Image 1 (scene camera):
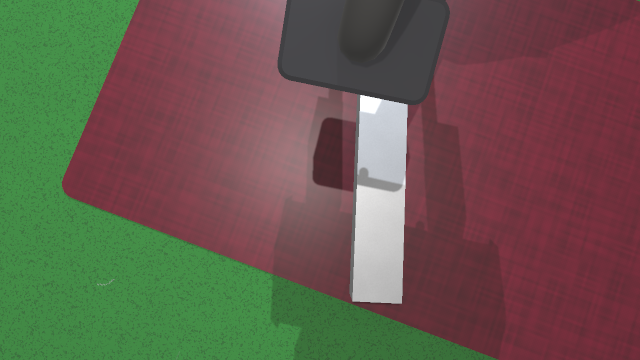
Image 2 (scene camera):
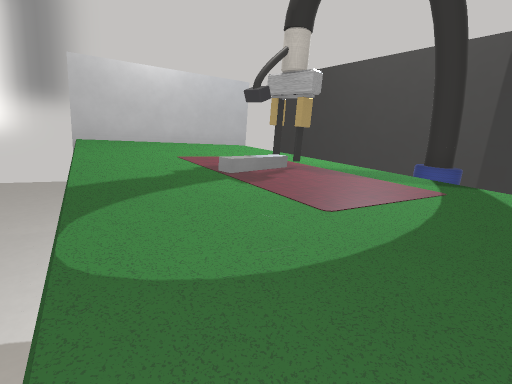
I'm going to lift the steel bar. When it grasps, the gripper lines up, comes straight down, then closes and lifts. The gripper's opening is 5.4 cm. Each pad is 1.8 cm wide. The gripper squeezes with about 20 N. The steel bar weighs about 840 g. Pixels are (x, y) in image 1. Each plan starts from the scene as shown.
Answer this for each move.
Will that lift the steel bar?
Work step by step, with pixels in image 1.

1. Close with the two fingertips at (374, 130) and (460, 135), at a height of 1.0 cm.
Way in: a finger hits the steel bar at (376, 113).
Answer: No.

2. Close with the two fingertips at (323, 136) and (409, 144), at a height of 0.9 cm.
Way in: clear.
The fingers overlap it by 1.4 cm from their tips.
Width at the pads: 2.9 cm
Once gripped, the pads press on it about 5° from head-on.
Weight: about 840 g
Center of mass: (379, 161), 1.3 cm horizontally from the middle of where it's gripped
The pads can hold that.
Answer: Yes.

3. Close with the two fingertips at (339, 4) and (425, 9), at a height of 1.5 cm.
Way in: clear.
Between the pads: nothing. They close 0.6 cm to the side of it.
Answer: No.
